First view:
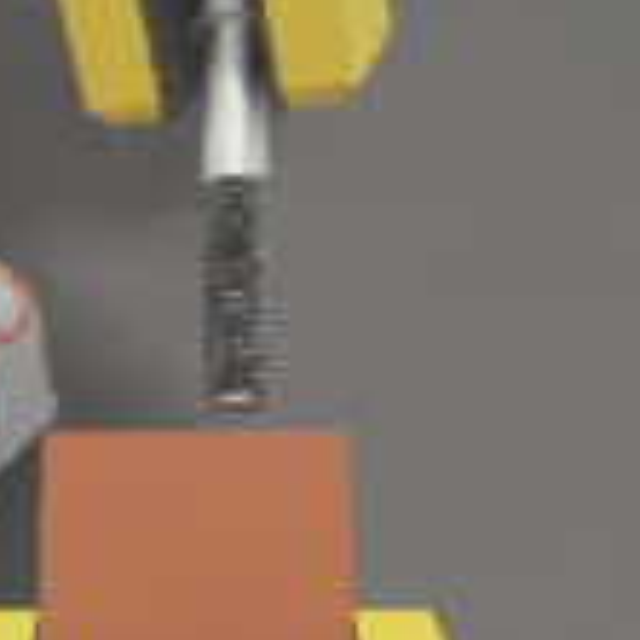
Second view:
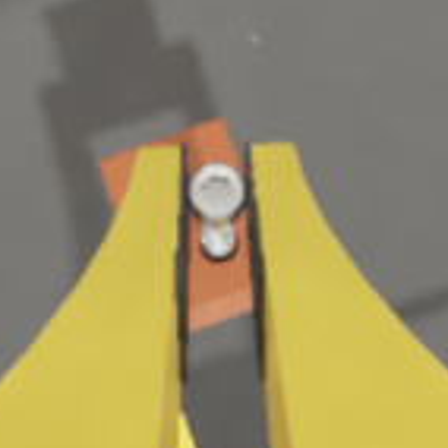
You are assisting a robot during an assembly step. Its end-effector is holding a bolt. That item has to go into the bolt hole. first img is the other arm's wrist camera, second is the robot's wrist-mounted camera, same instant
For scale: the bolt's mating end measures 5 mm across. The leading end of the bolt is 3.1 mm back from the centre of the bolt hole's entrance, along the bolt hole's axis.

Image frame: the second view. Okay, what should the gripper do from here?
It's lined up and straight, so slide it straight in.
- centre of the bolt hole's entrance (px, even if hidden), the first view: (236, 451)
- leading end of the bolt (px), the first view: (236, 408)
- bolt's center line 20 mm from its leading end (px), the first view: (235, 140)
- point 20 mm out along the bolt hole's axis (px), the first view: (235, 181)
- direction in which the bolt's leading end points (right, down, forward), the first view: [0.00, 0.99, -0.17]
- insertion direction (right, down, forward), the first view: [0.00, 0.99, -0.17]
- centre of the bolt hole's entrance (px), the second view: (218, 243)
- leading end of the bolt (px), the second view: (218, 239)
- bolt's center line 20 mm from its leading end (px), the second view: (217, 212)
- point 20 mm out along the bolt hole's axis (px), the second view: (217, 216)
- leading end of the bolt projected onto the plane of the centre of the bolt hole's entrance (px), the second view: (218, 243)
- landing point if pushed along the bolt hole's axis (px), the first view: (236, 451)
